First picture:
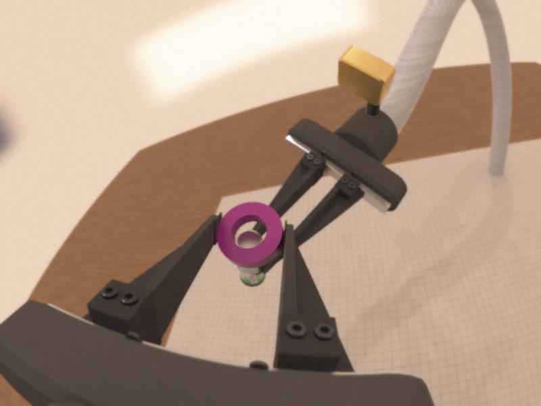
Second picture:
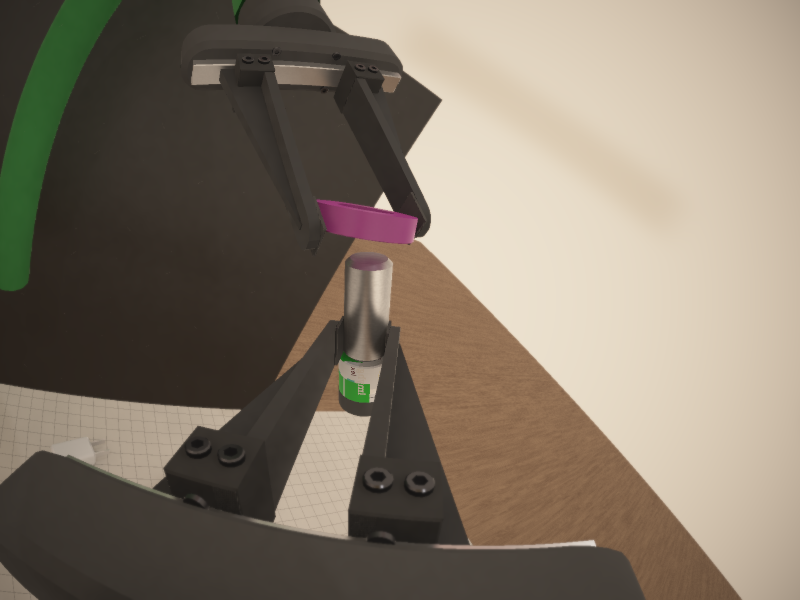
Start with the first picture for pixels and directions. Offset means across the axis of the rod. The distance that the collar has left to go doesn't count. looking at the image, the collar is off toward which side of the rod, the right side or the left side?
the right side
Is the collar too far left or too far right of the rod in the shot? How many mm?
Right, 2 mm
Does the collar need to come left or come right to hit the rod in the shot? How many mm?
Left, 2 mm
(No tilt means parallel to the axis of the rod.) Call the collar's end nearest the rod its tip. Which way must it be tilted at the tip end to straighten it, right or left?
left
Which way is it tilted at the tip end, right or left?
right
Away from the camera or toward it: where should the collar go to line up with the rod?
Away from it
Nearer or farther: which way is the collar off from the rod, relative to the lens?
Nearer
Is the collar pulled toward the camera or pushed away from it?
pulled
